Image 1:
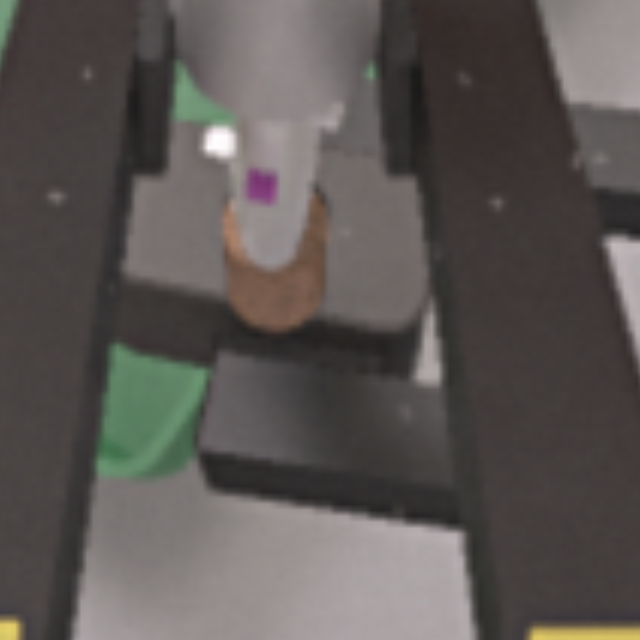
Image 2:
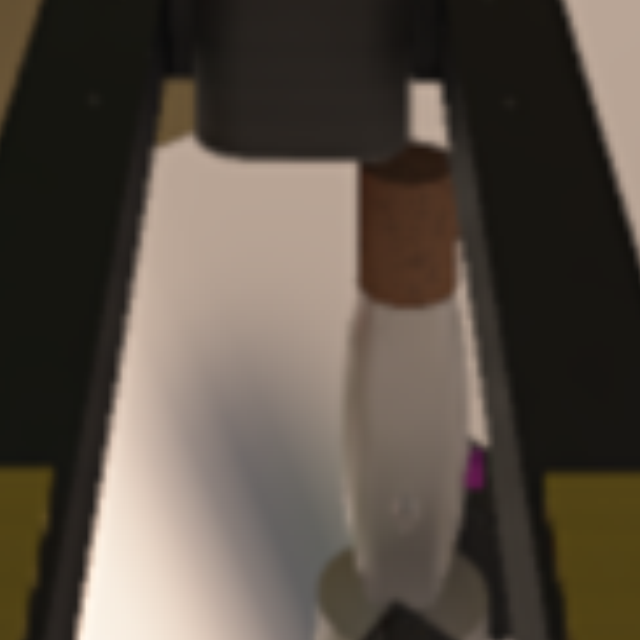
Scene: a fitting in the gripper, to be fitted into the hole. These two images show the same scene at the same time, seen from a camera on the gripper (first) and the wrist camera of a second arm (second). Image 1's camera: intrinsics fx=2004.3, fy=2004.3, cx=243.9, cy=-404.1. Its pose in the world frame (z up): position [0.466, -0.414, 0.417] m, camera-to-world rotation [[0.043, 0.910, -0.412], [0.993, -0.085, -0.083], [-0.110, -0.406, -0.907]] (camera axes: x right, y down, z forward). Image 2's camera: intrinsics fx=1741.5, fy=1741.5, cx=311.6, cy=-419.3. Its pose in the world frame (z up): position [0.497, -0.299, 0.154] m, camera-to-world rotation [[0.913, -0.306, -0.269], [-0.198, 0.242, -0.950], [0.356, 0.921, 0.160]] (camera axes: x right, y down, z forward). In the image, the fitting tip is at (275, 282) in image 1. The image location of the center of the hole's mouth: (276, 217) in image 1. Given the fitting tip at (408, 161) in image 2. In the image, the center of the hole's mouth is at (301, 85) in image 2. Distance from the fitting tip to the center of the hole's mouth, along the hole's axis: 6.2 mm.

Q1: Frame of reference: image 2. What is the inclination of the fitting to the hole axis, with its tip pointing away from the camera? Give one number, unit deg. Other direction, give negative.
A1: -1
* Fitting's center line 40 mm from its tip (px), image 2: (402, 581)
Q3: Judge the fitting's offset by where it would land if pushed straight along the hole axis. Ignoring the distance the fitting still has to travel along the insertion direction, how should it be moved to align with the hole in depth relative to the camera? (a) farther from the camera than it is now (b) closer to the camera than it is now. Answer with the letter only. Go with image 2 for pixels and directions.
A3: a
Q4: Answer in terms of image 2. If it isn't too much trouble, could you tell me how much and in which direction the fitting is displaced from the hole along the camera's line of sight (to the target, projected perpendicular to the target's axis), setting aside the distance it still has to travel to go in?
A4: 1 mm toward the camera
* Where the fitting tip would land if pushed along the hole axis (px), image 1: (274, 313)
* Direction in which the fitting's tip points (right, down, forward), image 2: [0.01, -0.99, -0.14]
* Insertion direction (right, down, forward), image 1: [-0.01, 0.70, 0.71]
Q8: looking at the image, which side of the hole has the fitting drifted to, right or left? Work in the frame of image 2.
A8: right
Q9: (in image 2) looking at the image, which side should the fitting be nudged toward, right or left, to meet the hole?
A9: left
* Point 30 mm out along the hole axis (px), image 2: (297, 407)
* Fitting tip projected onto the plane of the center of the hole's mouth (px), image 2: (410, 93)
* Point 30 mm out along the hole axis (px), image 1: (284, 47)
